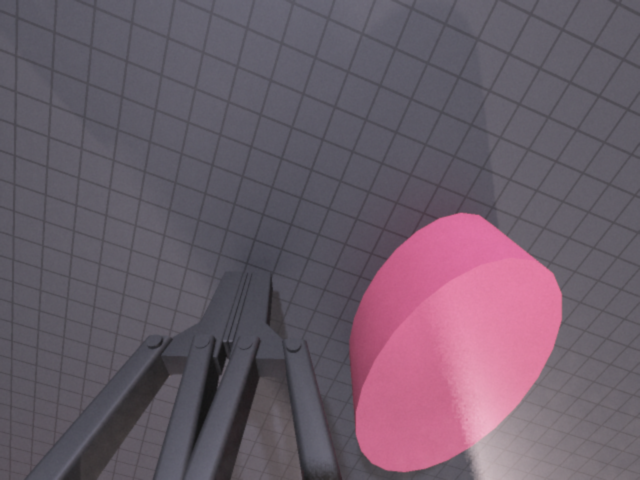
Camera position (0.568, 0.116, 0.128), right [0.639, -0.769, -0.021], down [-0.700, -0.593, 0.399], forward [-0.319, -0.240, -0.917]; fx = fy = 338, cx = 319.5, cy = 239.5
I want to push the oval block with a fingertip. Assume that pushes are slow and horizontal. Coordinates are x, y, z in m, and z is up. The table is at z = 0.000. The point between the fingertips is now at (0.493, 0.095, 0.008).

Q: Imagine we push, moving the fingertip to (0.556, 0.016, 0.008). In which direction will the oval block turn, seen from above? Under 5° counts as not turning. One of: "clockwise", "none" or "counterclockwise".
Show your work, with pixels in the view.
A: The push goes from (249, 280) to (493, 287).
In the view, it goes mostly right.
The center of mass is at (432, 343). Projected to the push's height, it's at (424, 324).
The push's line passes above the center of mass.
Pushing right, above the center of mass, turns it clockwise.
Answer: clockwise

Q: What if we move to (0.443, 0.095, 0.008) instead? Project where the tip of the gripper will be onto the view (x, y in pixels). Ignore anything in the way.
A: (186, 353)

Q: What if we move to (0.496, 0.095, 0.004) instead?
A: (255, 271)
